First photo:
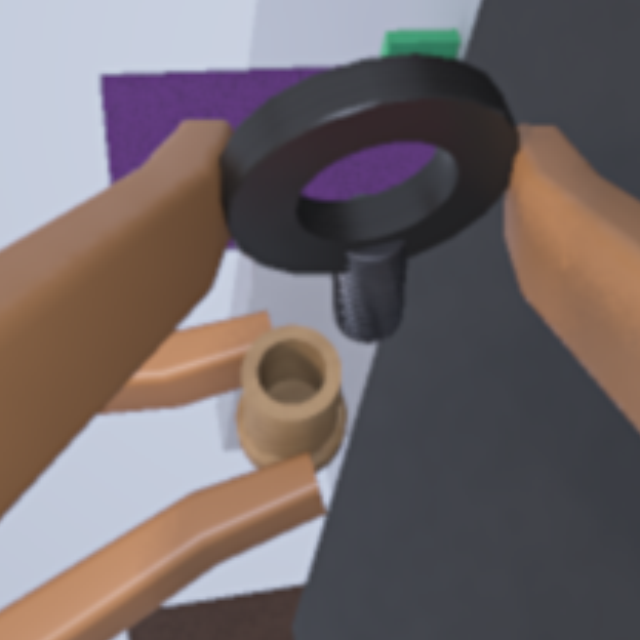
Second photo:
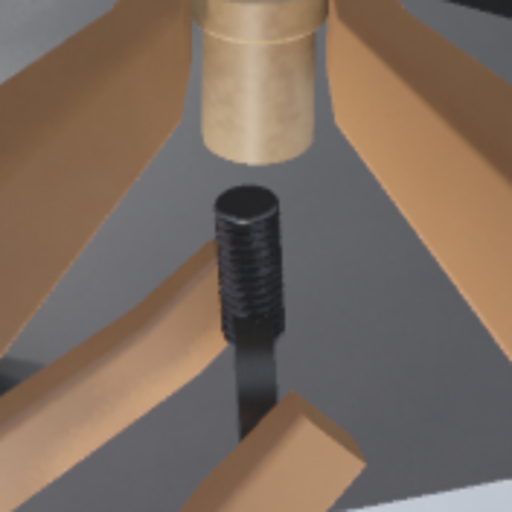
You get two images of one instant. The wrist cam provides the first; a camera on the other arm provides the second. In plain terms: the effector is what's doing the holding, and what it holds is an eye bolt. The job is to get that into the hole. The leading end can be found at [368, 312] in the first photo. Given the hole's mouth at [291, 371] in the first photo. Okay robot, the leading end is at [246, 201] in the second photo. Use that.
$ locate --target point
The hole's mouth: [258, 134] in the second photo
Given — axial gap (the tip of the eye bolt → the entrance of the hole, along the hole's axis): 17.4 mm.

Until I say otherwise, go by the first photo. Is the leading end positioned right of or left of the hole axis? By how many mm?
10.4 mm right
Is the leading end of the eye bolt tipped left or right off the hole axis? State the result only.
Right
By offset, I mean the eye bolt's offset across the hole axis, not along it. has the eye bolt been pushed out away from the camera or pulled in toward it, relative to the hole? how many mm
pushed out away from the camera, 2.0 mm
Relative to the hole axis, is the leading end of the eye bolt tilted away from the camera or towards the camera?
Towards
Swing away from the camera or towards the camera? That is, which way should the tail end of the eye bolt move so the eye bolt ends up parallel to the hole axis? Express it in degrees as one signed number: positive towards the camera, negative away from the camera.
2.2
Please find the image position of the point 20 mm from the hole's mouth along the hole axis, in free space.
[292, 314]
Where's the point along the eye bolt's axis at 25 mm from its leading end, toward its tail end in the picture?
[370, 217]
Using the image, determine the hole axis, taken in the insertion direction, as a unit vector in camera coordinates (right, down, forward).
[-0.07, 0.58, 0.81]
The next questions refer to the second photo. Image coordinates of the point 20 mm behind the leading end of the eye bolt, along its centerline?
[252, 314]
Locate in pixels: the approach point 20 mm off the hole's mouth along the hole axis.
[257, 259]
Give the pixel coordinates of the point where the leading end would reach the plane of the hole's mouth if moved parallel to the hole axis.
[246, 96]
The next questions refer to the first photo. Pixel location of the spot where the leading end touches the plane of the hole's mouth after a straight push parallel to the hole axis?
[362, 362]
